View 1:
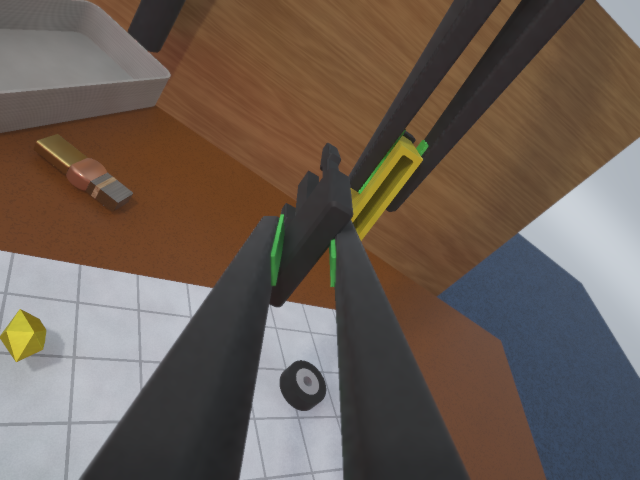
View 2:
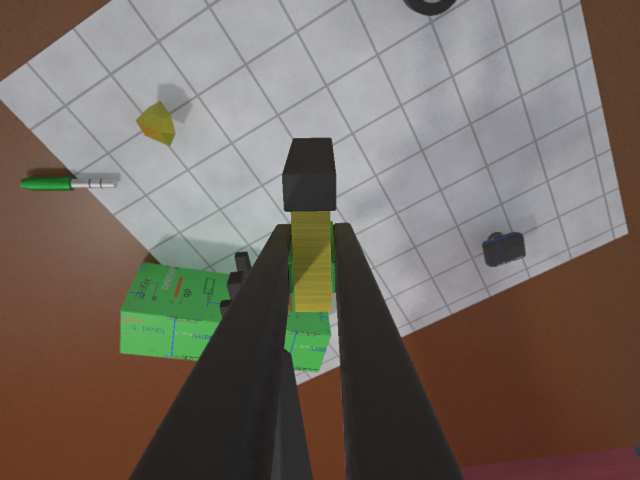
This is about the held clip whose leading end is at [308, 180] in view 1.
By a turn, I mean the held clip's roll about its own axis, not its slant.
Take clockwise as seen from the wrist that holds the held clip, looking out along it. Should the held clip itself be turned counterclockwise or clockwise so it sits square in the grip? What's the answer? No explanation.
Counterclockwise

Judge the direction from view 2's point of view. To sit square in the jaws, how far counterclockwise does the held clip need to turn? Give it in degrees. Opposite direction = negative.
-32

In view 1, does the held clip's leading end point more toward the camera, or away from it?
Away

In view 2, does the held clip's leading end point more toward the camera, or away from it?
Toward
